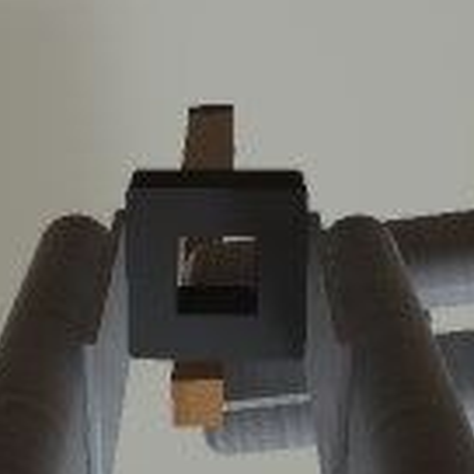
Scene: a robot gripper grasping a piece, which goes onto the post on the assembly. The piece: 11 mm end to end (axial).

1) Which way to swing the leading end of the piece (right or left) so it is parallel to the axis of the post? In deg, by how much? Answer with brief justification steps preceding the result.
Leading end at (218, 250)
10 mm back along its center line: (216, 273)
If it were straight, that would be at (217, 276)
The difference has a component of 0.9 px left
At about 7.4 px/mm, that's 0.9 / 7.4 = 0.1 mm
Its back end leans asin(0.1 / 10) = 1° that way, so its leading end points right
Answer: 1° left

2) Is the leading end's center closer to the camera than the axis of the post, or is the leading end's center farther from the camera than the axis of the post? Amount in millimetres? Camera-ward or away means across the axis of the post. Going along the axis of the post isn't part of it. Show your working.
Leading end at (218, 250), post at (197, 403)
Gap along the axis ≈ 0.8 mm
Pushed straight on, it lands at (218, 248)
Its miss has a component of 156.2 px closer to the camera
Scale that way ≈ 6.21 px/mm
Offset = 156.2 / 6.21 = 25.2 mm
Answer: 25.2 mm closer
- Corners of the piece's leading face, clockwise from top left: (132, 167), (304, 169), (300, 330), (135, 328)
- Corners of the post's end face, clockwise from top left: (170, 381), (222, 380), (223, 426), (172, 427)
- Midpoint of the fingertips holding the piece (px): (216, 286)
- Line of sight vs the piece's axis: 18°
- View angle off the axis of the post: 29°
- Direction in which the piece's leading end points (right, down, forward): [0.03, -0.23, 0.97]
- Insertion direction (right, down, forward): [0.02, -0.27, 0.96]
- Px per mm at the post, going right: 6.6
